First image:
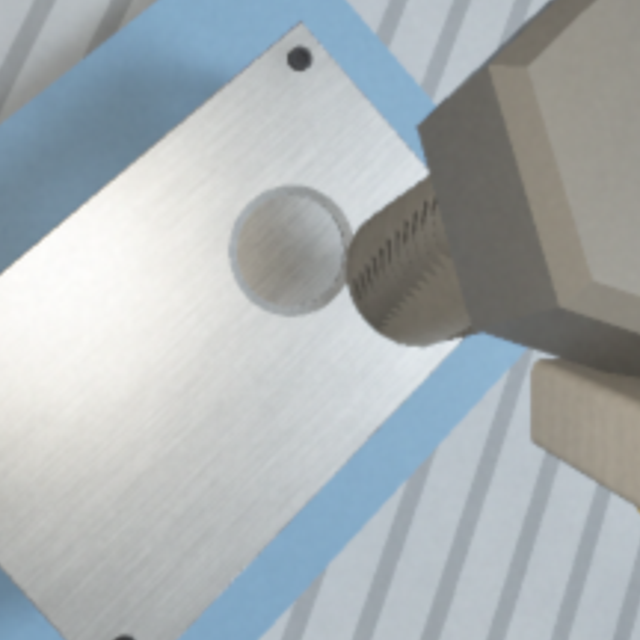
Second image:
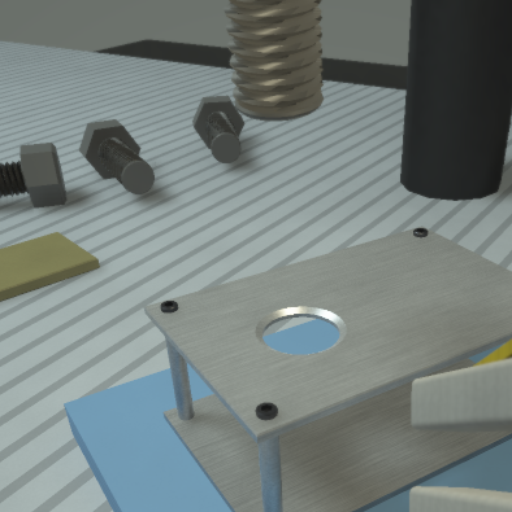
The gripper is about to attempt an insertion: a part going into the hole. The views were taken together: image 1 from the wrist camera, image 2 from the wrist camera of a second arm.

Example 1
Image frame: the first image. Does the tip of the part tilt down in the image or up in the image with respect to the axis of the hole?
down

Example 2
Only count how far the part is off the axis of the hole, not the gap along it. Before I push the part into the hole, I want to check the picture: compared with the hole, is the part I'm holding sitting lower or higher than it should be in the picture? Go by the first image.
lower

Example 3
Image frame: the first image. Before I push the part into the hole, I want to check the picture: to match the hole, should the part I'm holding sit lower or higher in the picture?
higher

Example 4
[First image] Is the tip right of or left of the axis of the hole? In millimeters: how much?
4.7 mm right

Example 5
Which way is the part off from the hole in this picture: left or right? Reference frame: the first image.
right
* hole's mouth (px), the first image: [292, 250]
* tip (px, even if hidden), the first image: [412, 274]
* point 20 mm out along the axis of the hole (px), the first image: [318, 248]
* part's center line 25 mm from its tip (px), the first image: [479, 243]
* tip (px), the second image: [278, 103]
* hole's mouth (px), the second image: [301, 329]
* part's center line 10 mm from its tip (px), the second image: [275, 55]
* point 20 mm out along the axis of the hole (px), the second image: [299, 259]
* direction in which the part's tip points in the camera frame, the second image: [0.04, 0.71, 0.70]
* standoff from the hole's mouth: 55.0 mm
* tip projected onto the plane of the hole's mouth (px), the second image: [286, 320]
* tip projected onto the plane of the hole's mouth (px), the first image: [317, 272]
